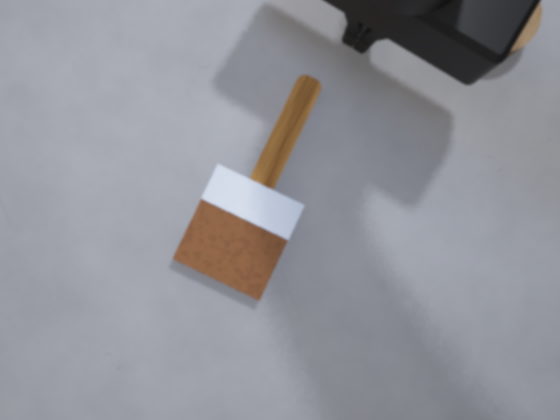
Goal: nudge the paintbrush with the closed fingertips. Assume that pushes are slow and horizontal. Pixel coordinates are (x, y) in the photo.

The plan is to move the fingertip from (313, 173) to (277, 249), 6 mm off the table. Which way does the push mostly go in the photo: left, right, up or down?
down

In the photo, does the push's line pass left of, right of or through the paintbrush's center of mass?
Right of it

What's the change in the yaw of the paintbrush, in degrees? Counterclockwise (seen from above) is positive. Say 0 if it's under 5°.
-32
